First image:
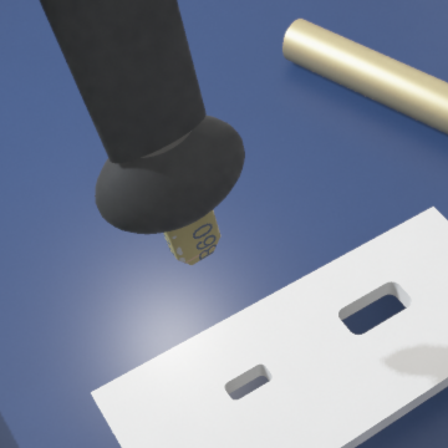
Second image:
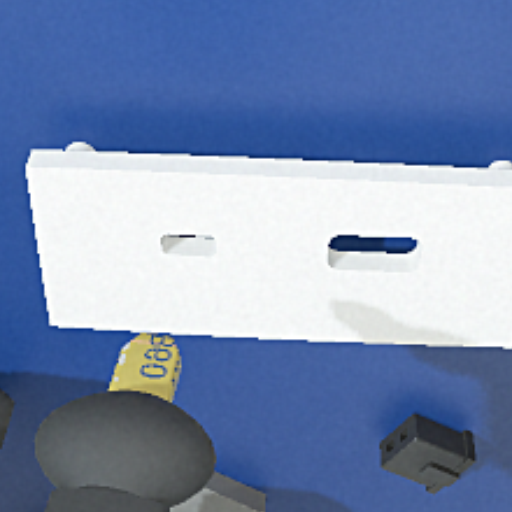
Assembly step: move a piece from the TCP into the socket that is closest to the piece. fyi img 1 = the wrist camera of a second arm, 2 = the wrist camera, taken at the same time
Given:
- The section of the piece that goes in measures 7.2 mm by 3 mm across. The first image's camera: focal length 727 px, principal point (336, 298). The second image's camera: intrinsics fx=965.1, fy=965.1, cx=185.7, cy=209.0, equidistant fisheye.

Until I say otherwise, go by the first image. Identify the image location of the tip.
(199, 255)
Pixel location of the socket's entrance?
(248, 381)
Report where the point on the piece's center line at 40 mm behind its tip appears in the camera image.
(119, 21)
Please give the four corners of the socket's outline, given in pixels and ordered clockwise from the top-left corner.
(221, 385), (262, 361), (274, 378), (233, 402)
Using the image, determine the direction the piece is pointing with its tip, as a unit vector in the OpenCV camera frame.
[0.04, 0.53, 0.85]
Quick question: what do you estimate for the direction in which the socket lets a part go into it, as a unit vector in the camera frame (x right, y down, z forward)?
[-0.03, 0.57, 0.82]
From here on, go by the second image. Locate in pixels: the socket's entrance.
(188, 245)
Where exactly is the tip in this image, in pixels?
(156, 339)
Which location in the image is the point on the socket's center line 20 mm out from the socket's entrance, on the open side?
(173, 343)
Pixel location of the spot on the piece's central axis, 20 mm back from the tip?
(118, 470)
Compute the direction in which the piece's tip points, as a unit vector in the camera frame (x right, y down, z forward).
[0.18, -0.61, 0.77]
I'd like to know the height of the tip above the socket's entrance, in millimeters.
27.2 mm
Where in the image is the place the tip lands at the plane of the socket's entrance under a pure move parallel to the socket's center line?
(180, 201)
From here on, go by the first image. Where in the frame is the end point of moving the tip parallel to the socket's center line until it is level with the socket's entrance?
(218, 350)
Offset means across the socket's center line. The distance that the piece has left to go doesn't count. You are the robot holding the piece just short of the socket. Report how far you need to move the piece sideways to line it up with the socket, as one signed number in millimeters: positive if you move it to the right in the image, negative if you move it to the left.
+4.1 mm
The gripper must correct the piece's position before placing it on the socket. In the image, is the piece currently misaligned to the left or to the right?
To the left
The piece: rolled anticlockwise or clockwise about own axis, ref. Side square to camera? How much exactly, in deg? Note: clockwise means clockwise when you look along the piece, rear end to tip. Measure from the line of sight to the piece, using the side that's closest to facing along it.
anticlockwise, 15.9°
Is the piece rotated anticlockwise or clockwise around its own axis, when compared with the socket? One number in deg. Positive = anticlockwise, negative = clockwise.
1.3
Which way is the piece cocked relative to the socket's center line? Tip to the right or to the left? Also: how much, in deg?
right, 4.6°
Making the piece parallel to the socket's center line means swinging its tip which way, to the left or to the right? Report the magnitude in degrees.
left, 4.6°
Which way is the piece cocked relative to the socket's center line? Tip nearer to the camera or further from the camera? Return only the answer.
further
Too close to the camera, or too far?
Too far.
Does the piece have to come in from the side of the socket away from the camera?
Yes
